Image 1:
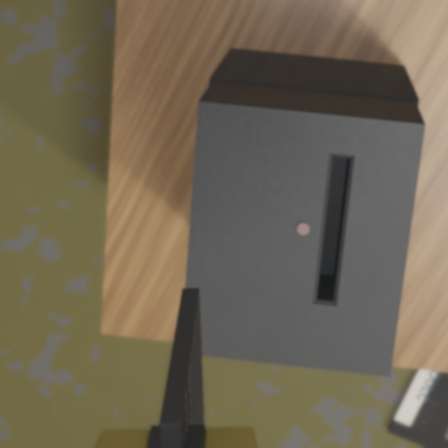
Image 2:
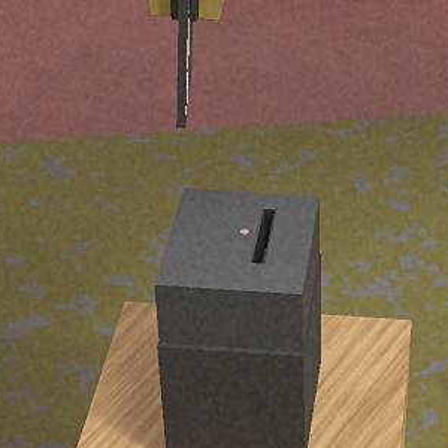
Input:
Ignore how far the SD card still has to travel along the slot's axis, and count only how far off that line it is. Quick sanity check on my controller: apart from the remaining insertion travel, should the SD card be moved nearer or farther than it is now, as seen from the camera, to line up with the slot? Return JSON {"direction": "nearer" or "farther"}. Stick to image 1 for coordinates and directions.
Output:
{"direction": "nearer"}

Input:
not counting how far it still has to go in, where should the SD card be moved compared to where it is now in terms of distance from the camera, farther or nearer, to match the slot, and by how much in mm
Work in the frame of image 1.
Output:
nearer, 8.4 mm

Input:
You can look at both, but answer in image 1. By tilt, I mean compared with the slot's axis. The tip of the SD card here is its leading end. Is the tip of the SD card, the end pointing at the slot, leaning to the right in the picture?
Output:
No

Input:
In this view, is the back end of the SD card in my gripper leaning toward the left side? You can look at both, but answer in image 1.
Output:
No

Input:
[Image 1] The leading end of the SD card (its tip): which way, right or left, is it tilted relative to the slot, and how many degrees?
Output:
Left, 5°

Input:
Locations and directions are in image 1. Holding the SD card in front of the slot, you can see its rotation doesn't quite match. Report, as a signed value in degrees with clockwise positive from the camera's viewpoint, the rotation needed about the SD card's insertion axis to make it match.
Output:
+6 degrees

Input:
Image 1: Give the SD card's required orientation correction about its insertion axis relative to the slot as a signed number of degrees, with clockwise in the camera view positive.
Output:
6°

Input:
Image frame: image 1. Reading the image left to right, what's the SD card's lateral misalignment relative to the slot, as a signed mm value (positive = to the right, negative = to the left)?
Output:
-16.3 mm

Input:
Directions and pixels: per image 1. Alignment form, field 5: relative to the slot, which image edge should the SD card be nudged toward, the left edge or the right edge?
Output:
Right edge
